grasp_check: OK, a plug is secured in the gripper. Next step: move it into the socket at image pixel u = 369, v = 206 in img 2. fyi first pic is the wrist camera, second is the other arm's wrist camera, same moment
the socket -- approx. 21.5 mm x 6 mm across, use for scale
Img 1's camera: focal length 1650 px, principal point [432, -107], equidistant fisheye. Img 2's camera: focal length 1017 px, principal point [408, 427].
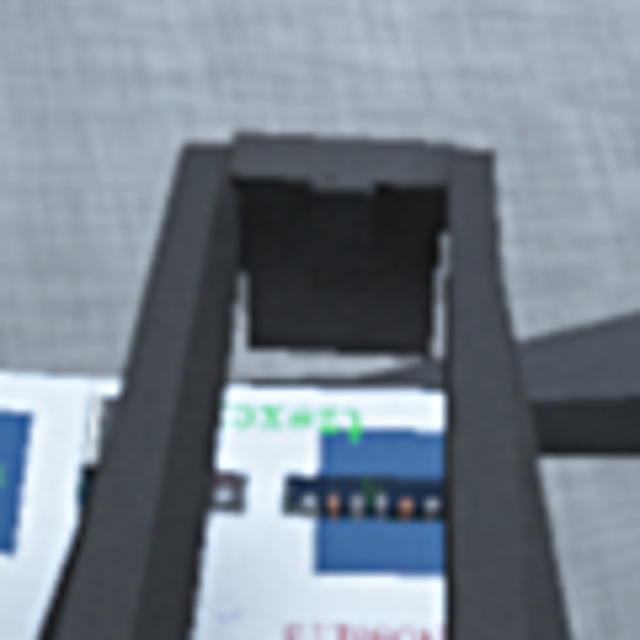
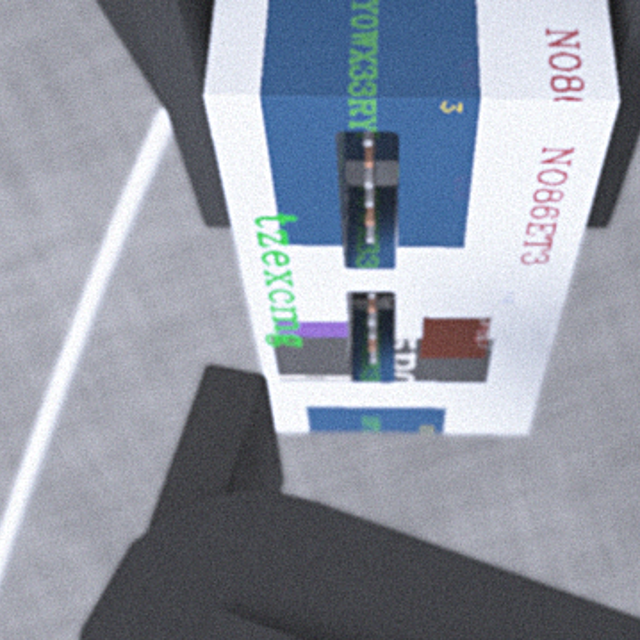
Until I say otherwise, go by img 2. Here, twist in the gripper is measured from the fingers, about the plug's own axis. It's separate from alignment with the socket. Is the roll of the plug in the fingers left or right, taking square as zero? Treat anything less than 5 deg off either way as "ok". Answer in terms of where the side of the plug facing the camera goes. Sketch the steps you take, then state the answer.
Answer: Across its leading end, its midline runs from [221, 420] to [278, 431]
Square in the fingers, that would run from [221, 420] to [277, 431]
So it's rolled about 1° right
So: ok
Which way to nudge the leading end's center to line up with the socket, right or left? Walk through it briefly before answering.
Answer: Leading end at [249, 425], socket at [369, 206]
Gap along the axis ≈ 23.5 mm
Pushed straight in, it lands at [265, 225]
Its miss has a component of 102.2 px left
Scale that way ≈ 9.79 px/mm
Offset = 102.2 / 9.79 = 10.4 mm
So: Right
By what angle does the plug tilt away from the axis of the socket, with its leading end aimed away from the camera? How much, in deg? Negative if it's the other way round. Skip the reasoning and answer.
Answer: 0
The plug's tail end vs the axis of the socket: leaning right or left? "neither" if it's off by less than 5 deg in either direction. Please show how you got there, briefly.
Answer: Leading end at [249, 425]
10 mm back along its center line: [218, 522]
If it were straight, that would be at [241, 525]
The difference has a component of 23.3 px left
At about 11.38 px/mm, that's 23.3 / 11.38 = 2.0 mm
Its tail end leans asin(2.0 / 10) = 12° that way, so its leading end points right
So: Left
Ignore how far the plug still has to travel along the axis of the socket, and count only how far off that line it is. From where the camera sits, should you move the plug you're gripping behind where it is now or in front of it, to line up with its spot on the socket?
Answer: In front
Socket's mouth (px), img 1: [369, 498]
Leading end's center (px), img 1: [341, 338]
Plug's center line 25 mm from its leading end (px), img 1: [342, 190]
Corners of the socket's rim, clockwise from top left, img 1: [282, 472], [458, 477], [457, 522], [279, 517]
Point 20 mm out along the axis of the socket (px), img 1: [366, 438]
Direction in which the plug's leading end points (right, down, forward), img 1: [-0.04, 0.79, 0.61]
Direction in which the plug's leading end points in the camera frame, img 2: [0.20, -0.86, 0.47]
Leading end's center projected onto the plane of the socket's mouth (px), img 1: [346, 416]
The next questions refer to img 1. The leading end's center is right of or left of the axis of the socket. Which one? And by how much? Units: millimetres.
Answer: Left, 2.2 mm
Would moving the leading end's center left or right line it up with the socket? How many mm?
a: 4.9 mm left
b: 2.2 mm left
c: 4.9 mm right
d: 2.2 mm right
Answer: d
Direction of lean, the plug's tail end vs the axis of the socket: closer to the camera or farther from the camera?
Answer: Farther
